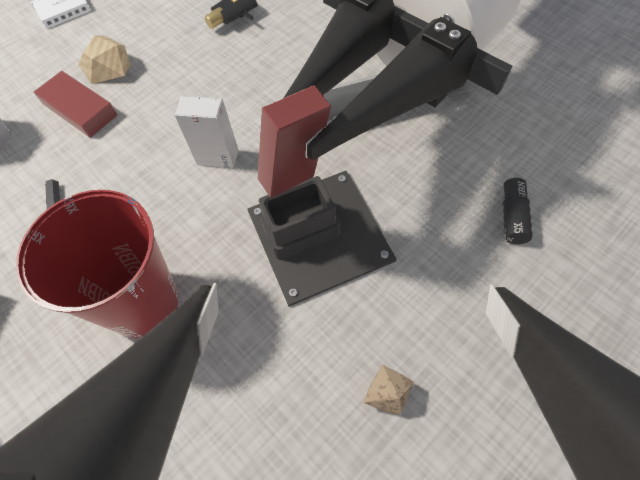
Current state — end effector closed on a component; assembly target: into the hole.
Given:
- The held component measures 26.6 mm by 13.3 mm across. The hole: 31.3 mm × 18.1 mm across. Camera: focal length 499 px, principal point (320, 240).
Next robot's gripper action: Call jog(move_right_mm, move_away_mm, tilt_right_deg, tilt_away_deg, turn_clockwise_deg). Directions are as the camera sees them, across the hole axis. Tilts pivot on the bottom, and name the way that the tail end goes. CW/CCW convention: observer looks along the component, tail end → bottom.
jog(3.1, 0.6, -10, 5, 11)
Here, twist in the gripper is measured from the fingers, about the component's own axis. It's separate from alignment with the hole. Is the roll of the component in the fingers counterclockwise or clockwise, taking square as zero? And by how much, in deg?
17° clockwise
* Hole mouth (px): (296, 202)
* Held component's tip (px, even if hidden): (286, 177)
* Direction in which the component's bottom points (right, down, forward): [-0.14, 0.41, 0.90]
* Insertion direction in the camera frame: [0.05, 0.47, 0.88]
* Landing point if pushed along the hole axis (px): (291, 204)
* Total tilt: 12°
